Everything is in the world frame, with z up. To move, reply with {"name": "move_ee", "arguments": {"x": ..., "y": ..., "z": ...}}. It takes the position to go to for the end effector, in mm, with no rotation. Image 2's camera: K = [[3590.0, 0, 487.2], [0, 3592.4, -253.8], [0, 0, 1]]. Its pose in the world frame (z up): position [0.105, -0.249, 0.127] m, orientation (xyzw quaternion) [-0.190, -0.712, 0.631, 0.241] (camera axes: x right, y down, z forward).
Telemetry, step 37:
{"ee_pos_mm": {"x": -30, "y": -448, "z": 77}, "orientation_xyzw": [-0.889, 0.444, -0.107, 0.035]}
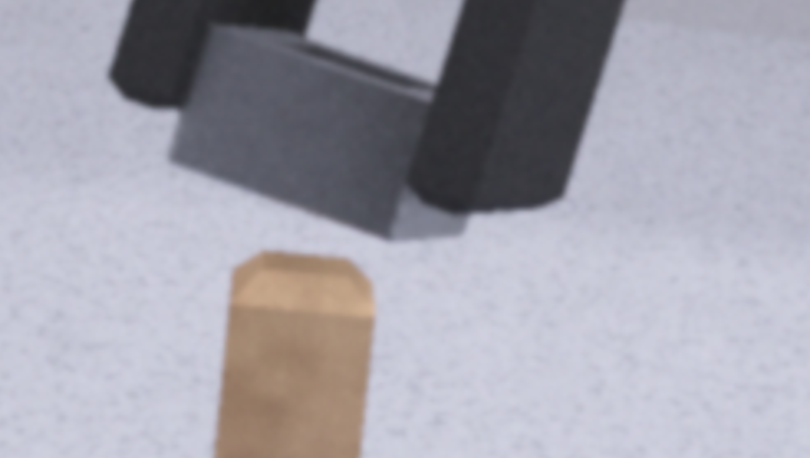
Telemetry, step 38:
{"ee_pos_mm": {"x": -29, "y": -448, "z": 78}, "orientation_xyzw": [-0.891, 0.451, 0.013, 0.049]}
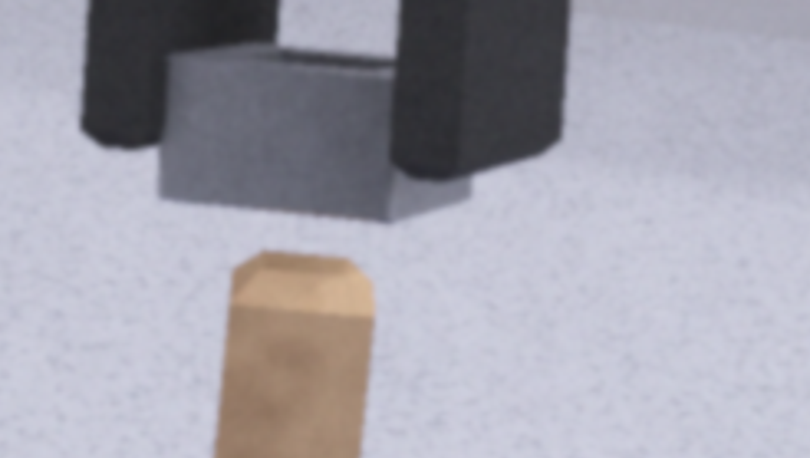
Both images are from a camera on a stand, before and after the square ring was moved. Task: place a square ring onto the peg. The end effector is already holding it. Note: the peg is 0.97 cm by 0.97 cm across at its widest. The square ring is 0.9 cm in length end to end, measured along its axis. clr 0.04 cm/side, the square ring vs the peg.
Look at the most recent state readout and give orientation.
[-0.891, 0.451, 0.013, 0.049]
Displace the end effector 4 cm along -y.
{"name": "move_ee", "arguments": {"x": -29, "y": -488, "z": 78}}
